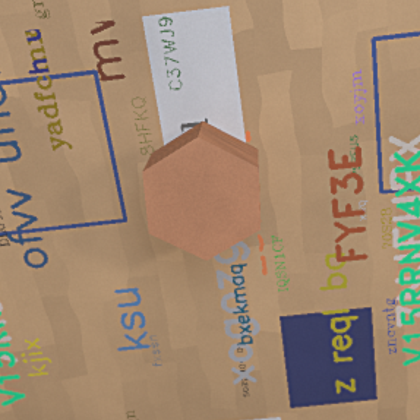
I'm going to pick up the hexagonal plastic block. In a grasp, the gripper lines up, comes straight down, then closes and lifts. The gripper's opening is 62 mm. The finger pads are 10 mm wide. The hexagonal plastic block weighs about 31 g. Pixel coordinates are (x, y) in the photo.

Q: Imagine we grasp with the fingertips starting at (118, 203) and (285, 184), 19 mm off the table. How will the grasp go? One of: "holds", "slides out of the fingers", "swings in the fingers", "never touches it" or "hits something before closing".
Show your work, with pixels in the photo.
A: Way in: clear.
The fingers overlap it by 5 mm from their tips.
Width at the pads: 41 mm
Once gripped, the pads press on it about 5° from head-on.
Weight: about 31 g
Center of mass: (204, 190), 1 mm horizontally from the middle of where it's gripped
The pads can hold that.
Answer: holds
